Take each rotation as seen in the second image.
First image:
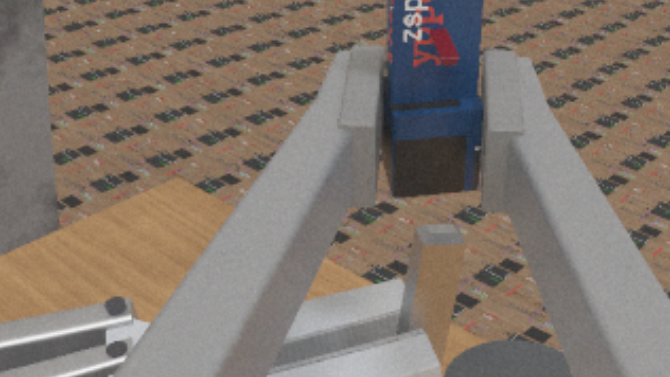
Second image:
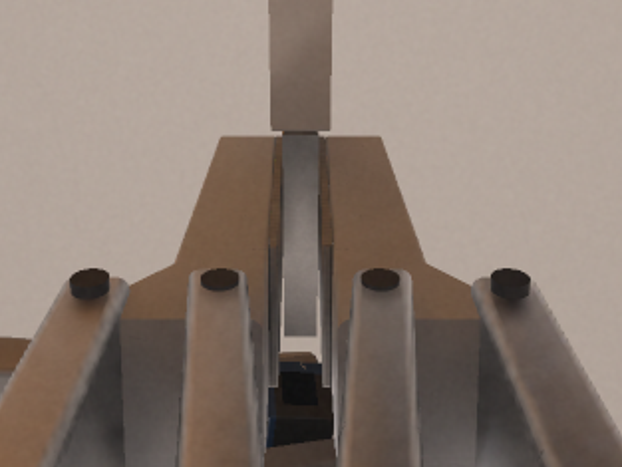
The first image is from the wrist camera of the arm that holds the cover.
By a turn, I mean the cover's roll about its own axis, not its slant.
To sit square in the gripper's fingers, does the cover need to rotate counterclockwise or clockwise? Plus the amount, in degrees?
counterclockwise, 13 degrees
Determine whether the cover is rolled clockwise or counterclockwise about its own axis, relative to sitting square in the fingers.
clockwise
